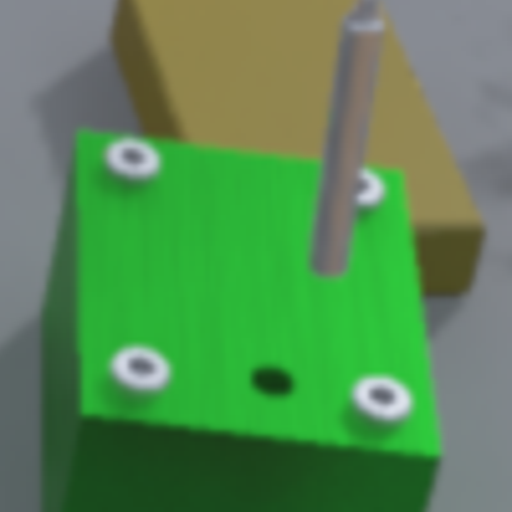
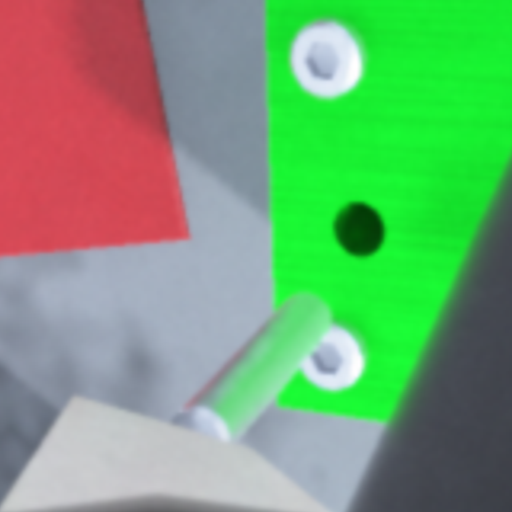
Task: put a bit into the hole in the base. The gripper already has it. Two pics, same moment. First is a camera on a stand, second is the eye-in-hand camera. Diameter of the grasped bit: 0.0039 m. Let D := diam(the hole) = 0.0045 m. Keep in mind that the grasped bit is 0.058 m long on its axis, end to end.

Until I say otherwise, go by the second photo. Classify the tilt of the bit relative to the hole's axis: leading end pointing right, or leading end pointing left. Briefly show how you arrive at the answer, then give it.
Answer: Leading end at (306, 317)
20 mm back along its center line: (225, 407)
If it were straight, that would be at (170, 411)
The difference has a component of 53.7 px right
At about 14.04 px/mm, that's 53.7 / 14.04 = 3.8 mm
Its tail end leans asin(3.8 / 20) = 11° that way, so its leading end points left
Final answer: Left
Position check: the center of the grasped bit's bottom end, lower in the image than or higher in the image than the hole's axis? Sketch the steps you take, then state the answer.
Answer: Leading end at (306, 317), hole at (359, 229)
Gap along the axis ≈ 12.6 mm
Pushed straight in, it lands at (378, 268)
Its miss has a component of 34.9 px down in the image
Scale that way ≈ 12.48 px/mm
Offset = 34.9 / 12.48 = 2.8 mm
Final answer: Lower
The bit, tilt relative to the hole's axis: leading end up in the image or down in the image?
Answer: Down
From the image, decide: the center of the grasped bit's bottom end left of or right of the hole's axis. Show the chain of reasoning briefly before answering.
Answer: Leading end at (306, 317), hole at (359, 229)
Gap along the axis ≈ 12.6 mm
Pushed straight in, it lands at (378, 268)
Its miss has a component of 21.8 px right
Scale that way ≈ 11.99 px/mm
Offset = 21.8 / 11.99 = 1.8 mm
Final answer: Right
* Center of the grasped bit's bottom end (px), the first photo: (326, 271)
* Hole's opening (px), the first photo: (272, 381)
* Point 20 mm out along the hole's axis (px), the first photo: (311, 216)
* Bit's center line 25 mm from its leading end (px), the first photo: (362, 29)
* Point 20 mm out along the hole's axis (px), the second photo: (238, 306)
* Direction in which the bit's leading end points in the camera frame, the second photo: [0.34, -0.42, 0.84]
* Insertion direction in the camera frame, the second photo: [0.52, -0.42, 0.74]
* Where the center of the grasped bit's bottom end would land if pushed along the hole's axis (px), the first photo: (301, 373)
